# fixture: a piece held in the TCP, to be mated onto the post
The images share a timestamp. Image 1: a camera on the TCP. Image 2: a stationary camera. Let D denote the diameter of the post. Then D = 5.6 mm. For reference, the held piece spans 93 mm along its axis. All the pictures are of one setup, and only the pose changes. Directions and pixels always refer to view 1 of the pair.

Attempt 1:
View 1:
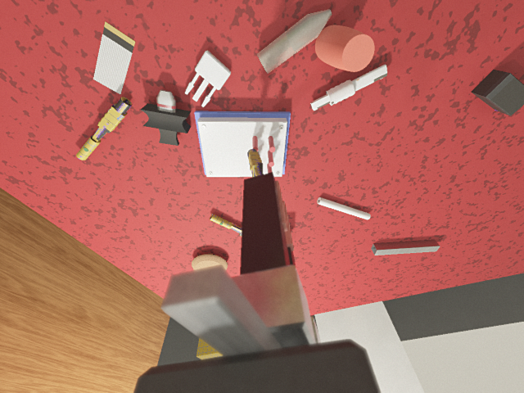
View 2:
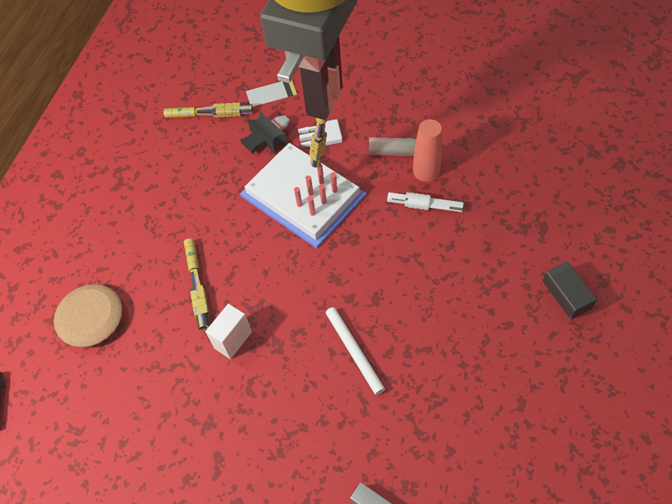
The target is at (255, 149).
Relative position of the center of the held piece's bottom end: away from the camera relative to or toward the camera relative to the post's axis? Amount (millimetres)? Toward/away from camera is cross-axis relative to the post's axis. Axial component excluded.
away, 2.0 mm

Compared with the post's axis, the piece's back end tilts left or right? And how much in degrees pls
right, 6 deg

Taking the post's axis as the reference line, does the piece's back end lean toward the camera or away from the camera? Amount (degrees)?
toward, 8 deg
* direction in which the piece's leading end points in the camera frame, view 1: [-0.15, -0.52, 0.84]

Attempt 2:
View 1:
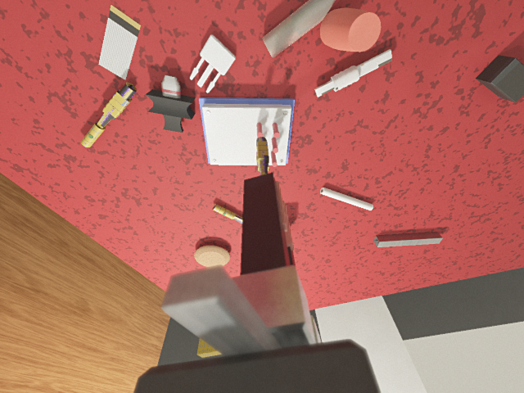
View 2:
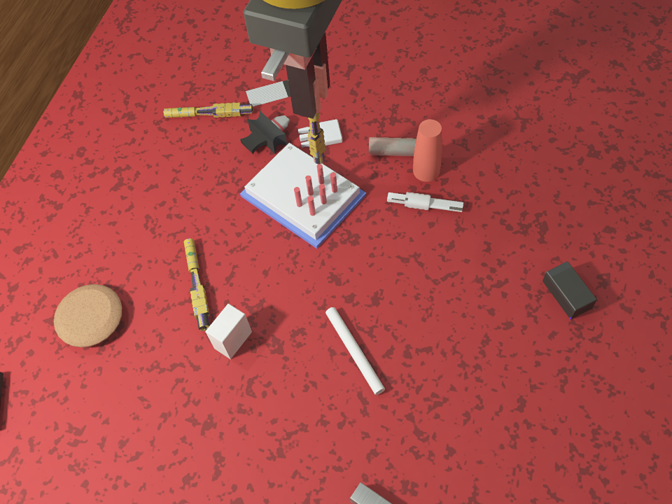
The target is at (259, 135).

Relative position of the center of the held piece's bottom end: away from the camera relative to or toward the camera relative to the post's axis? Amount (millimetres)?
away, 1.1 mm

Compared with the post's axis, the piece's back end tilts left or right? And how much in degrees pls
0 deg

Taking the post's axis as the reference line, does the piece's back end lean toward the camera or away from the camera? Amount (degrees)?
0 deg
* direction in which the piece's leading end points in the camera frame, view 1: [-0.04, -0.63, 0.77]

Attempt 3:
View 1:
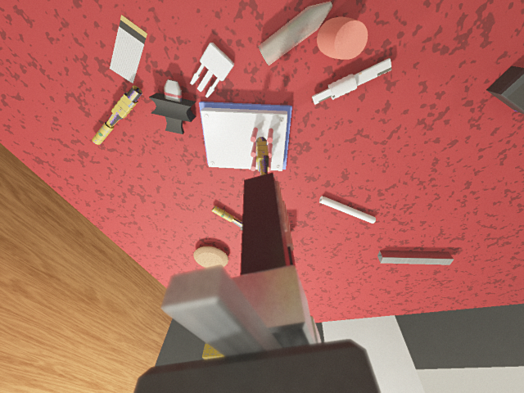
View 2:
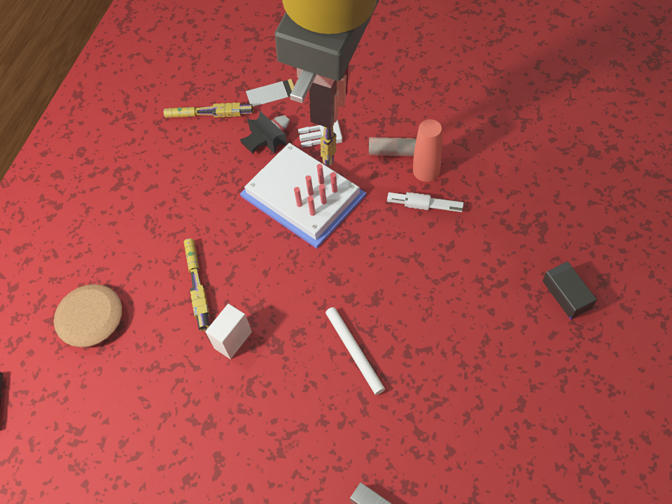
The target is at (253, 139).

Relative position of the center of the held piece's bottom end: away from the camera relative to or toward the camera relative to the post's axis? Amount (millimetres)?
toward, 5.0 mm

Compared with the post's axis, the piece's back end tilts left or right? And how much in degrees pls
right, 6 deg

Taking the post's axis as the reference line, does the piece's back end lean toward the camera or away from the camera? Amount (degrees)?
0 deg
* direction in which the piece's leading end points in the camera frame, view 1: [-0.04, -0.63, 0.77]

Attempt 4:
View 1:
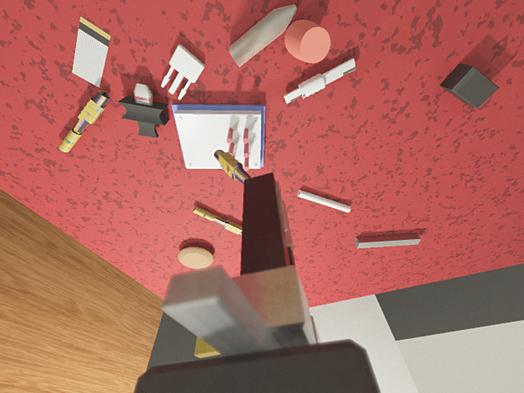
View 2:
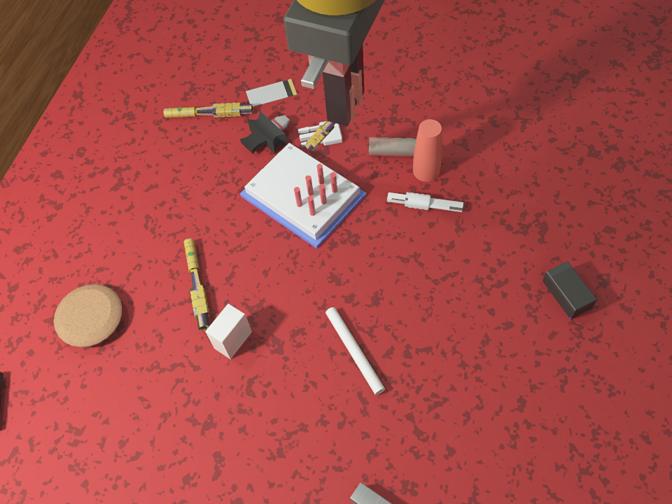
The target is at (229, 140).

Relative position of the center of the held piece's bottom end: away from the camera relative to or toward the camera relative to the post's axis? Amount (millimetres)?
away, 2.7 mm

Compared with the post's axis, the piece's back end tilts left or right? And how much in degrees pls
right, 25 deg

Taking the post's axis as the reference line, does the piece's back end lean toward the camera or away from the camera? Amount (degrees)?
toward, 14 deg
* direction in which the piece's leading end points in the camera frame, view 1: [-0.51, -0.48, 0.72]
